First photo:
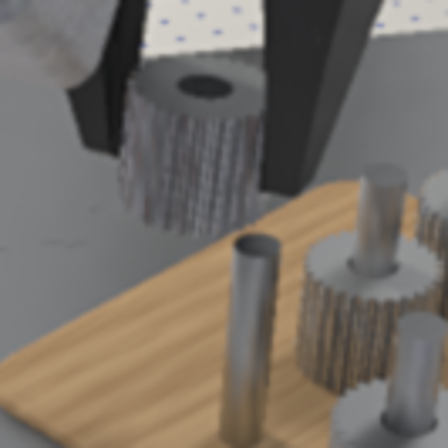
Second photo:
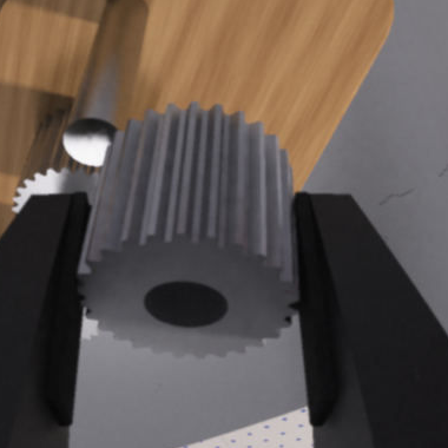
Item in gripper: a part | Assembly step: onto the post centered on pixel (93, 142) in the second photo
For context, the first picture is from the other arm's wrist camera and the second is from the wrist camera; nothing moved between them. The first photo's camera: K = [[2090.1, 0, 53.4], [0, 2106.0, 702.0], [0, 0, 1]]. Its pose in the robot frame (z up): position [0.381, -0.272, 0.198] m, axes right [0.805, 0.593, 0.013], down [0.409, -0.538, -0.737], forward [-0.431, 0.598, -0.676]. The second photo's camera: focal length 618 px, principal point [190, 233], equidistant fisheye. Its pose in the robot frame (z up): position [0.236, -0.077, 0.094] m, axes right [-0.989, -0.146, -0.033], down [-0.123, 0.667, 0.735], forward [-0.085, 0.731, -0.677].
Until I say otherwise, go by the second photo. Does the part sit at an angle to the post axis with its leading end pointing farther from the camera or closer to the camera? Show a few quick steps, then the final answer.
If it were straight, the part would be seen about 42° from end-on
It's seen about 45° from end-on
Its back end leans 45 - 42 = 3° farther from the camera, so its leading end points closer to the camera
Answer: closer

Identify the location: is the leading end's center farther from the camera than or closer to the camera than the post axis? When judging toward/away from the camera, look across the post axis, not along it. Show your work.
The second photo: leading end at [197, 176], post at [93, 142]
The first photo: leading end at [191, 200], post at [257, 245]
Let g be the gap along the axis, d the offset away from the second photo's camera, and s the offset to the right in the second photo
s ≈ 12.8 mm
In the second photo it looks 1.1 mm out along the axis: 0.65 g + 0.76 d - 0.1 s = 1.1
In the first photo it looks 5.8 mm out along the axis: 0.87 g + 0.43 d + 0.25 s = 5.8
Solving: g = 2.5 mm, d = 1.0 mm
Answer: farther

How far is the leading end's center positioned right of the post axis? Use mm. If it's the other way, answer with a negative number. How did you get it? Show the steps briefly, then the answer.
Leading end at [197, 176], post at [93, 142]
Gap along the axis ≈ 2.5 mm
Pushed straight on, it lands at [197, 162]
Its miss has a component of 106.1 px right
Scale that way ≈ 8.28 px/mm
Offset = 106.1 / 8.28 = 12.8 mm
Answer: 12.8

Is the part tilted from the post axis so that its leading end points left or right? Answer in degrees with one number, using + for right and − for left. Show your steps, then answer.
Leading end at [197, 176]
10 mm back along its center line: [191, 241]
If it were straight, that would be at [194, 238]
The difference has a component of 2.5 px left
At about 9.22 px/mm, that's 2.5 / 9.22 = 0.3 mm
Its back end leans asin(0.3 / 10) = 2° that way, so its leading end points right
Answer: 2
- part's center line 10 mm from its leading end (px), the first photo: [199, 139]
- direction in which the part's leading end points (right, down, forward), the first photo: [-0.07, 0.75, 0.65]
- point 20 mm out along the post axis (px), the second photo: [64, 271]
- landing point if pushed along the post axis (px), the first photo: [190, 215]
